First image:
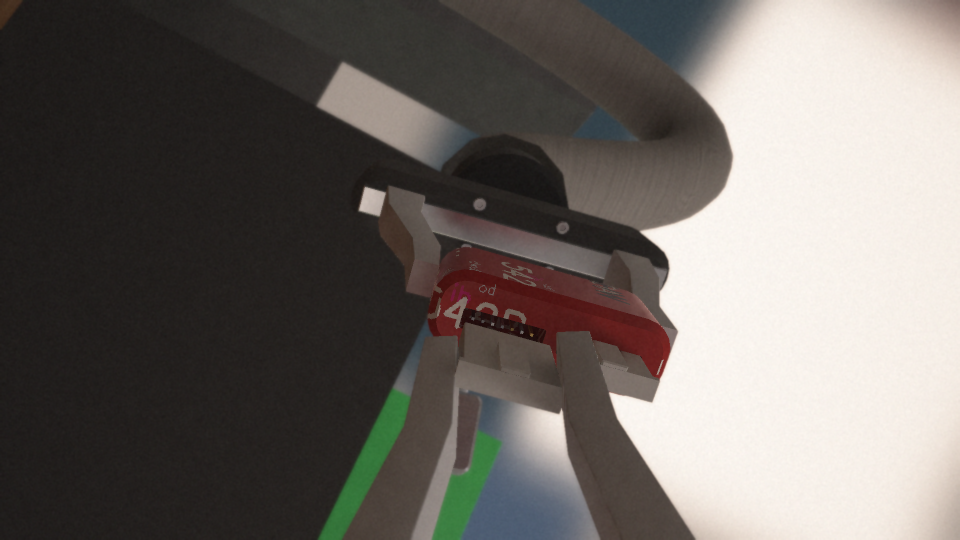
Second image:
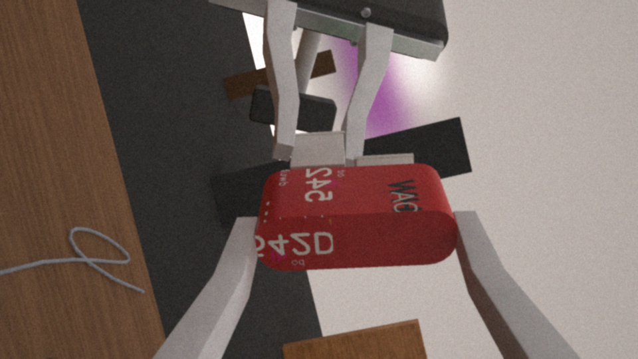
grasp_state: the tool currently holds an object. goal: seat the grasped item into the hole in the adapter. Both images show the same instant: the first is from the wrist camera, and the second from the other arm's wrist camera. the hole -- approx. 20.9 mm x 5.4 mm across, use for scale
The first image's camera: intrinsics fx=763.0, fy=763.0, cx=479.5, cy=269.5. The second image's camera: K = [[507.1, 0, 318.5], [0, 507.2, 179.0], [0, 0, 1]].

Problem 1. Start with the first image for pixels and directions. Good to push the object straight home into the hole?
Yes. It's lined up and straight, so slide it straight in.
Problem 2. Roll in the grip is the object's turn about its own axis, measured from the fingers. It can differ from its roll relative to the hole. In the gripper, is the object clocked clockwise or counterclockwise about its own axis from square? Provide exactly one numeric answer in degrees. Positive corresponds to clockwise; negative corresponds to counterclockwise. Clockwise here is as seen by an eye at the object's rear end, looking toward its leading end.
19
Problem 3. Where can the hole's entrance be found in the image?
(502, 328)
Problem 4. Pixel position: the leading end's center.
(504, 343)
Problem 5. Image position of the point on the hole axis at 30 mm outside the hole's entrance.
(508, 373)
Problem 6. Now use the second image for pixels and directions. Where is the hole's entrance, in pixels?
(317, 187)
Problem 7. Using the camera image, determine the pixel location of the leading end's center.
(318, 171)
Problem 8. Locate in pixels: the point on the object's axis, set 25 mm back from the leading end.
(318, 139)
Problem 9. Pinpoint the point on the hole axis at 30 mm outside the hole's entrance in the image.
(318, 146)
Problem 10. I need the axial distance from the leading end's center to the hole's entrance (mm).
11.3 mm
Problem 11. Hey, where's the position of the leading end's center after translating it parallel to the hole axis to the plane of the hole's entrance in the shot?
(317, 188)
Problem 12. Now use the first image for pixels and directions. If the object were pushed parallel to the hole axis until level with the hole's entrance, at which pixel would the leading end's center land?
(503, 328)
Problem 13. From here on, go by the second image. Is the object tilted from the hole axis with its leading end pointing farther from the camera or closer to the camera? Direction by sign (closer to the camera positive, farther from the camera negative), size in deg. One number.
0
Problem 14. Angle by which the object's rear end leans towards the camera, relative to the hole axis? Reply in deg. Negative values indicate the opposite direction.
0
